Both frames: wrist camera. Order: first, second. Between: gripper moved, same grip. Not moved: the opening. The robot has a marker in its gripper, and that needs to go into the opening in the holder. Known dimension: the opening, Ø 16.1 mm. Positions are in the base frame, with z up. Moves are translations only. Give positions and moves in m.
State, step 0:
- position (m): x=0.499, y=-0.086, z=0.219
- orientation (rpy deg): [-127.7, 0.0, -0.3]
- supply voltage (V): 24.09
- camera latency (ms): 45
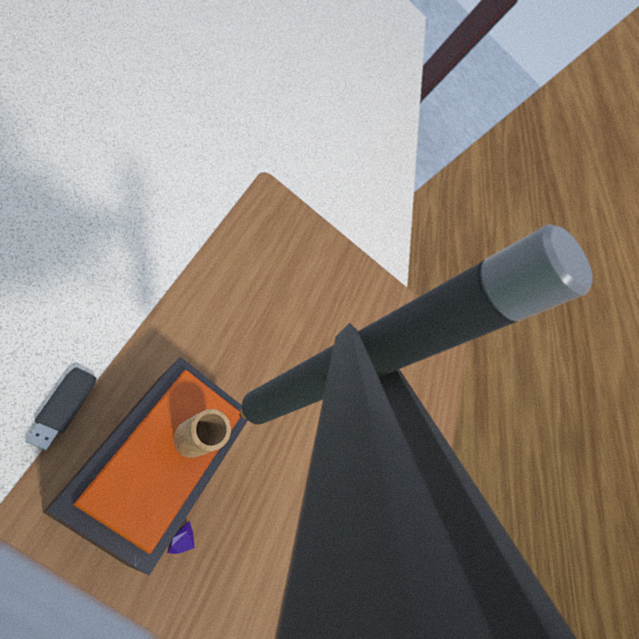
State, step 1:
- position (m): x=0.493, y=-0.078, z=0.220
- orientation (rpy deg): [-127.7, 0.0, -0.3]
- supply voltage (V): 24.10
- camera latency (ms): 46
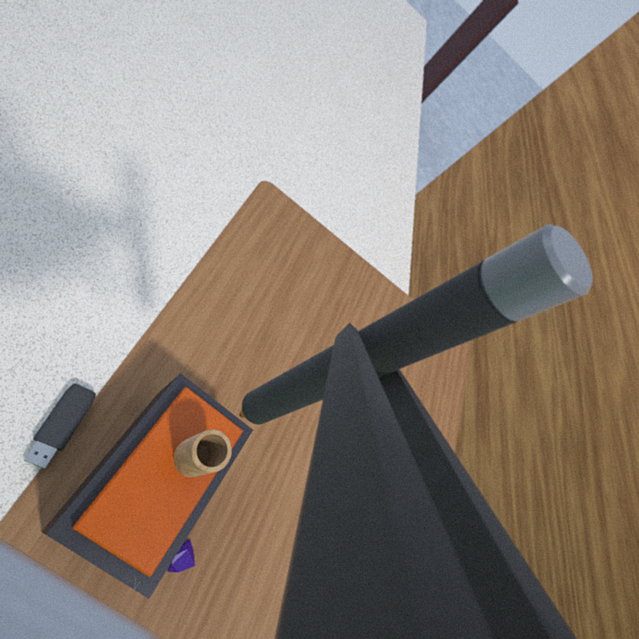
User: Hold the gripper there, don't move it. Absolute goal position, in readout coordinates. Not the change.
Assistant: x=0.493, y=-0.078, z=0.220

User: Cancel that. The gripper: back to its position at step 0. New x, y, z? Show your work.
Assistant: Now at x=0.493, y=-0.078, z=0.220
Move by x=0.006, y=-0.008, z=-0.001
x: 0.493 + 0.006 = 0.499
y: -0.078 - 0.008 = -0.086
z: 0.220 - 0.001 = 0.219
So: x=0.499, y=-0.086, z=0.219
